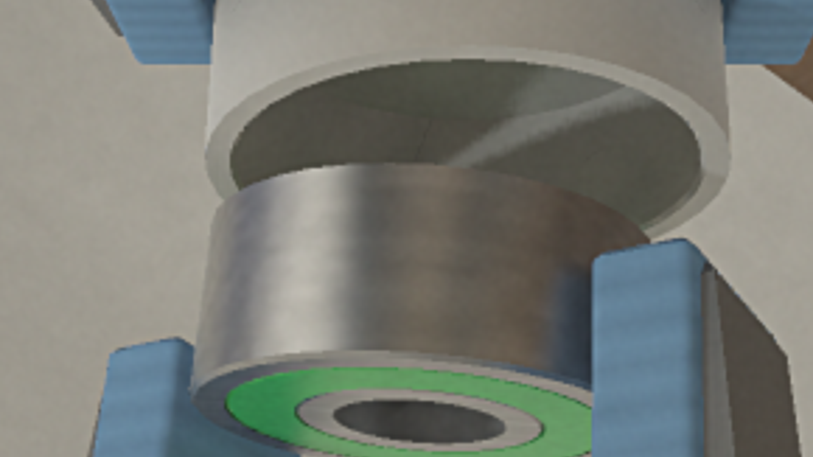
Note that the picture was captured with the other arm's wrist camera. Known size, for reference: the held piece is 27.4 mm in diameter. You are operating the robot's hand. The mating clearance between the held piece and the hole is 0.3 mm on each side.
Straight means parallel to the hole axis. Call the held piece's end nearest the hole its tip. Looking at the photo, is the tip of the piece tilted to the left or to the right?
To the right.
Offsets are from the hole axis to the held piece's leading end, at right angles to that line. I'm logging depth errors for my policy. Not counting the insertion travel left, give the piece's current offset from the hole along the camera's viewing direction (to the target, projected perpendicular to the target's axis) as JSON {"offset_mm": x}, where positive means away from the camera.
{"offset_mm": 4}
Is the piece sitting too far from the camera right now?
Yes
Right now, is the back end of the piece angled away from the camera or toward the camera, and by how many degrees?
Away from the camera, 3 degrees
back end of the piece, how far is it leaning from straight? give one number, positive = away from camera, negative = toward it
+3°
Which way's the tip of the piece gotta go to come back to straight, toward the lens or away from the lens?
Away
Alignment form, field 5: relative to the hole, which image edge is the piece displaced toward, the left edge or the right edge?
Left edge
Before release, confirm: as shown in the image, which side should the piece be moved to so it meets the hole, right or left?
Right
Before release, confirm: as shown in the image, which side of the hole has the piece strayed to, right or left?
Left
